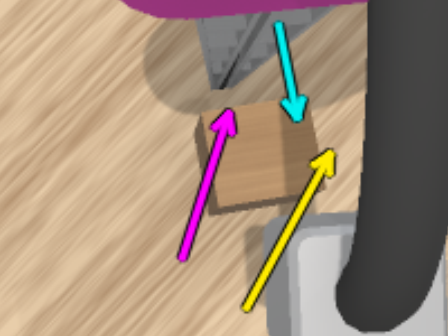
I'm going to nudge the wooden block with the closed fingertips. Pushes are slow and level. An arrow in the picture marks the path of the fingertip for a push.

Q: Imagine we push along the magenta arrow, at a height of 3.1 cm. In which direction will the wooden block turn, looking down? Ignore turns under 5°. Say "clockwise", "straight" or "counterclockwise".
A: clockwise
